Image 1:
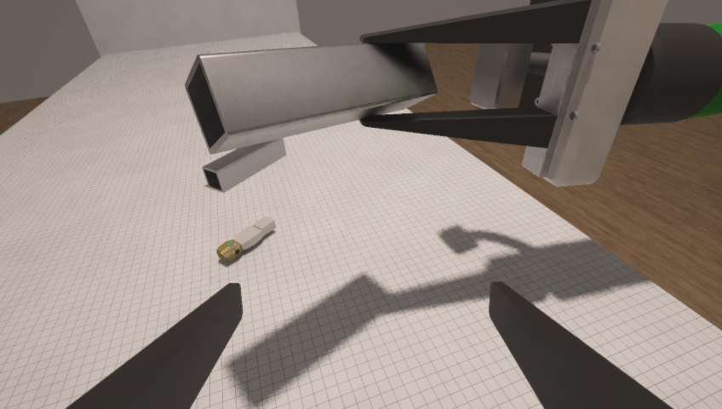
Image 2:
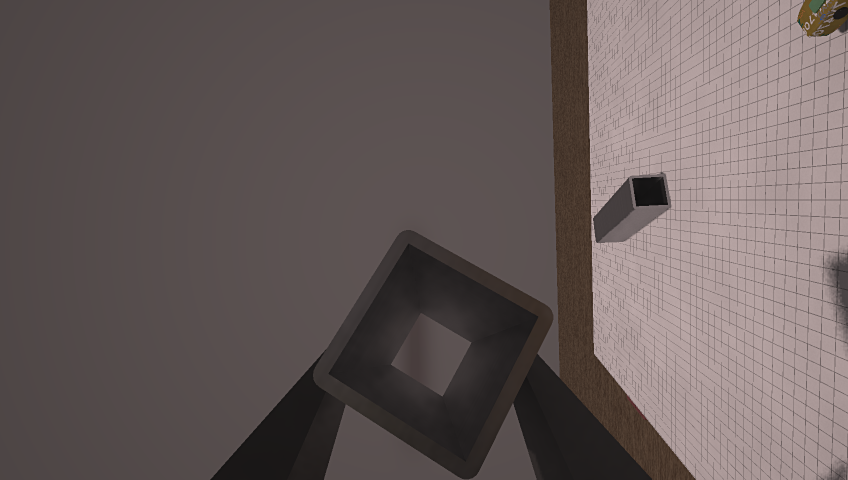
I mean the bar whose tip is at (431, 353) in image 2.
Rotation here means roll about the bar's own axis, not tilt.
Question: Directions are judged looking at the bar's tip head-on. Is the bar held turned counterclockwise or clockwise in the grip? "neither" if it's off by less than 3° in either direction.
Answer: counterclockwise
